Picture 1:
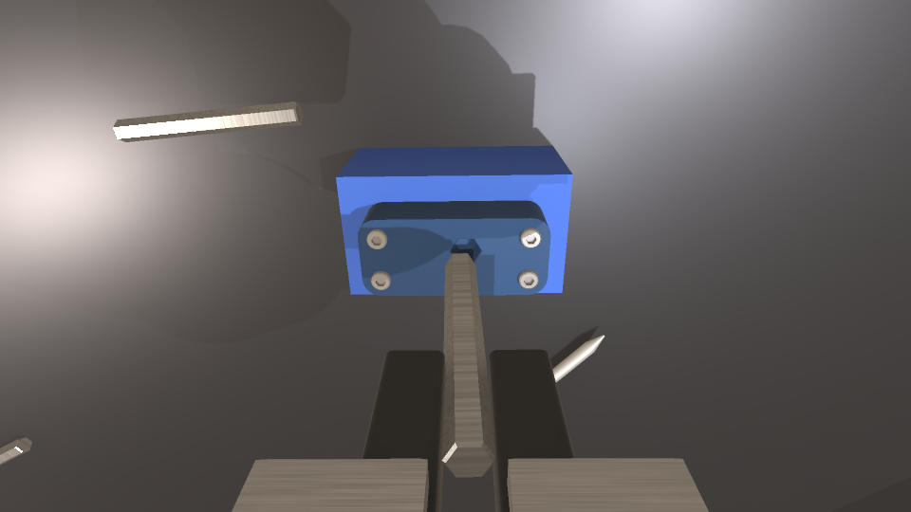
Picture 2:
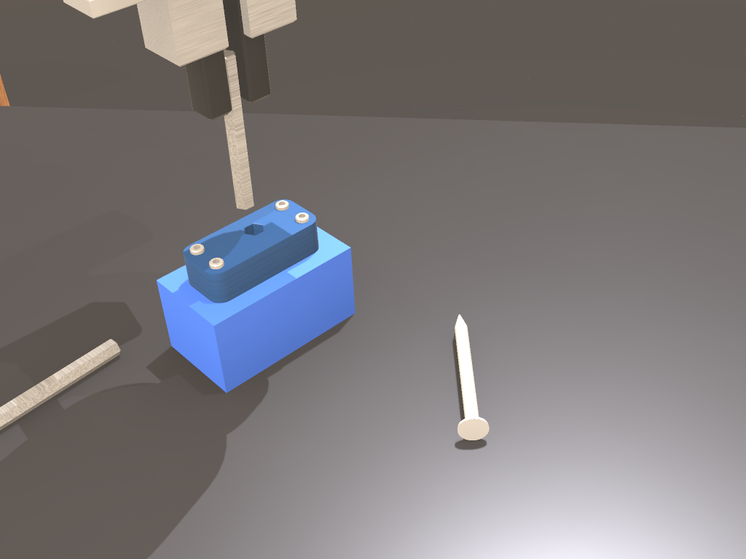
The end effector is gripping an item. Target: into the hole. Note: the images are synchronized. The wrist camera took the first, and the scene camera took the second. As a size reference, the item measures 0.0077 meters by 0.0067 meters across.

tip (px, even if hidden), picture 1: (460, 264)
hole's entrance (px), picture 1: (466, 251)
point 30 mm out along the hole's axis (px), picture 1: (466, 309)
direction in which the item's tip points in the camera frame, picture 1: [-0.02, -0.42, 0.91]
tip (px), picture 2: (245, 205)
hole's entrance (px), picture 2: (254, 229)
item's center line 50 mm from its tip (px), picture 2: (229, 87)
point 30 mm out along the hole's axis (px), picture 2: (244, 164)
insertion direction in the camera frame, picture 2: [0.04, 0.78, 0.62]
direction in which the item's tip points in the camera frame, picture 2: [0.03, 0.80, 0.59]
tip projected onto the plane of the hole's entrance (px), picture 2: (248, 229)
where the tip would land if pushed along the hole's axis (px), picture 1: (460, 246)
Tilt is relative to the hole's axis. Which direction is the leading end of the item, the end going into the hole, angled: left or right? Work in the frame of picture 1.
left
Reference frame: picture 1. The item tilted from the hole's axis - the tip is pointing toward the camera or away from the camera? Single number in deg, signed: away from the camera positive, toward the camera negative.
+1.0
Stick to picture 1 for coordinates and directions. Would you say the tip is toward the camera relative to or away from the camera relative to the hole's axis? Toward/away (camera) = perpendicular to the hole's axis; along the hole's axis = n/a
toward
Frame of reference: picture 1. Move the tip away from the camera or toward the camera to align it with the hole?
away
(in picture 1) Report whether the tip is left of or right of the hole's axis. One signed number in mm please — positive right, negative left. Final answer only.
-1.6
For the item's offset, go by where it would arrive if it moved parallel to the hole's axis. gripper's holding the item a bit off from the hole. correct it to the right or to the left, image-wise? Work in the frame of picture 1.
to the right
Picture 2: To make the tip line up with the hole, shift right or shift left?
right
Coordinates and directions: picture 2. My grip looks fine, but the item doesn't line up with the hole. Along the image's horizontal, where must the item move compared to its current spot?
To the right of it.
